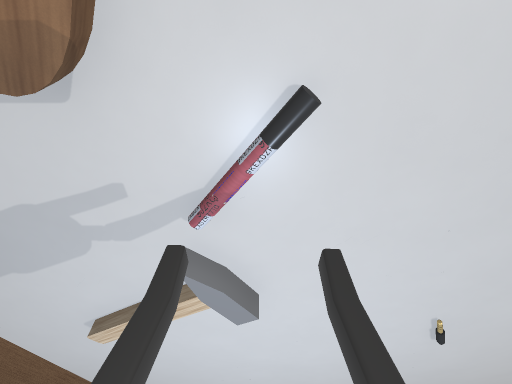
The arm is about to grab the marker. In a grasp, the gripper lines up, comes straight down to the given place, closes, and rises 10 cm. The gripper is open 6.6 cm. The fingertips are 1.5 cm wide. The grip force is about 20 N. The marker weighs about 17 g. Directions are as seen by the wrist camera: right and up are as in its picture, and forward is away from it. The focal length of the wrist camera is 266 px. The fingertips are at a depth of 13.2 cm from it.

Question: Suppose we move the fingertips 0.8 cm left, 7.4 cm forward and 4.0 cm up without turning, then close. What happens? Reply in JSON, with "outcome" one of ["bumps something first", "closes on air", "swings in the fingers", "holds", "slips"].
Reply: {"outcome": "holds"}

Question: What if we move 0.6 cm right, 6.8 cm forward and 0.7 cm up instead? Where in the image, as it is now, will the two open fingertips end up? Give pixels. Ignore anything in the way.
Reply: [217, 223] and [305, 226]

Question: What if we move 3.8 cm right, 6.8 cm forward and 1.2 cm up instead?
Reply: [260, 218] and [348, 220]

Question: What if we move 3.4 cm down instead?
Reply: [187, 323] and [319, 326]

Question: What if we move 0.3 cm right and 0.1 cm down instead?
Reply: [193, 256] and [326, 259]
